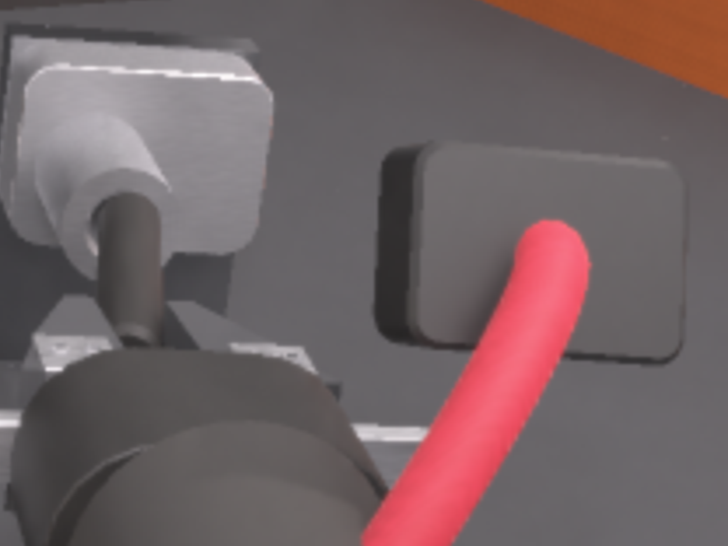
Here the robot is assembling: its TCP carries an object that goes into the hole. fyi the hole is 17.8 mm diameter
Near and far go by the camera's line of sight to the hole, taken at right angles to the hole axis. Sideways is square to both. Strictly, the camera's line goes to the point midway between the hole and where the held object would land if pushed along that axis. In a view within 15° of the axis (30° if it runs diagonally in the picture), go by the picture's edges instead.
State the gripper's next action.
Swing the object's back end 10° right and 7° farther from the camera, pivoting on its tip. Shift the object 3 mm left and 6 mm farther from the camera. Then guide it straight in.
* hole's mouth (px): [121, 226]
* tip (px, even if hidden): [130, 218]
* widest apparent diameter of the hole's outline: 63 px
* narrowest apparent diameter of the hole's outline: 58 px
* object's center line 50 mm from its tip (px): [129, 286]
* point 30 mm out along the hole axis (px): [142, 268]
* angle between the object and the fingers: 12°
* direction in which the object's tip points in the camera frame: [0.06, -0.19, 0.98]
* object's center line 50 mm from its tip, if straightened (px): [168, 291]
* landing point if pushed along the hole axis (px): [121, 203]
